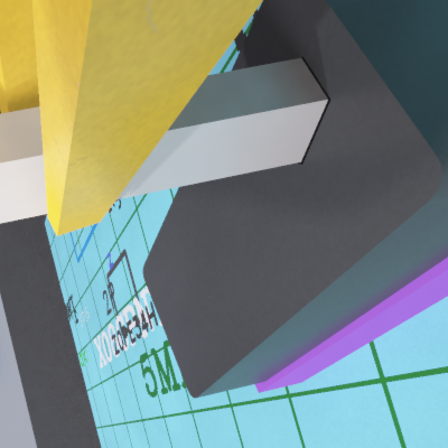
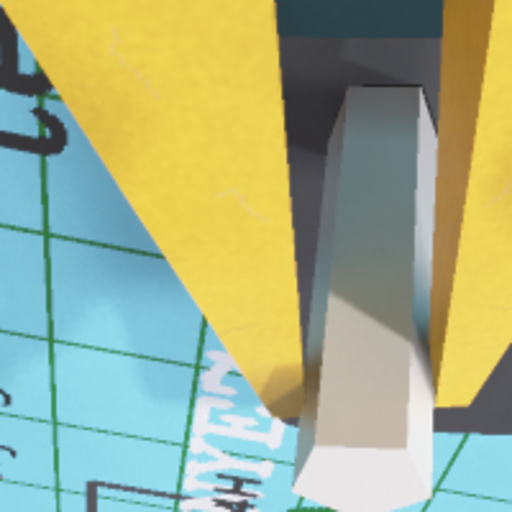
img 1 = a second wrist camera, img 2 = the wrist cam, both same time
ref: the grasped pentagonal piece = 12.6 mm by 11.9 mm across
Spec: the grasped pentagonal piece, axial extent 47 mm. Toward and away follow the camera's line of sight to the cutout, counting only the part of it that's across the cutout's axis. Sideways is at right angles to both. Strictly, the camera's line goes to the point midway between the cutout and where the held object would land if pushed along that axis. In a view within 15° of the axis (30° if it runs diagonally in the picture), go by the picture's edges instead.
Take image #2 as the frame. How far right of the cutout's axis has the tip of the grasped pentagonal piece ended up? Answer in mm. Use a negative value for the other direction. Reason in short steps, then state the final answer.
Tip at (383, 127), cutout at (384, 127)
Gap along the axis ≈ 0.2 mm
Pushed straight in, it lands at (383, 126)
Its miss has a component of 0.9 px left
Scale that way ≈ 8.88 px/mm
Offset = 0.9 / 8.88 = 0.1 mm
Answer: -0.1

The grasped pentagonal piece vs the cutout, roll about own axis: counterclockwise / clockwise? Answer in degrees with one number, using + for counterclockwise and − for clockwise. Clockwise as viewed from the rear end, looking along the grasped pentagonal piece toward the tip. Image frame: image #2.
0
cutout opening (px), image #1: (291, 117)
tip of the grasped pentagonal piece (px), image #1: (290, 116)
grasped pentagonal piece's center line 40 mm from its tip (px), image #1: (15, 170)
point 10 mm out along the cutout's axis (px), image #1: (224, 130)
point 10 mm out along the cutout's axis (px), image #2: (380, 188)
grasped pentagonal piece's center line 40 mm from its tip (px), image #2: (365, 413)
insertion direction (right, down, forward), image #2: [0.08, -0.84, 0.53]
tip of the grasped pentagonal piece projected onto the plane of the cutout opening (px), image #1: (291, 116)

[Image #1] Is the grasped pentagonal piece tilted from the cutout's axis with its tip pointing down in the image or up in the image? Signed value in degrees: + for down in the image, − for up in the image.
0
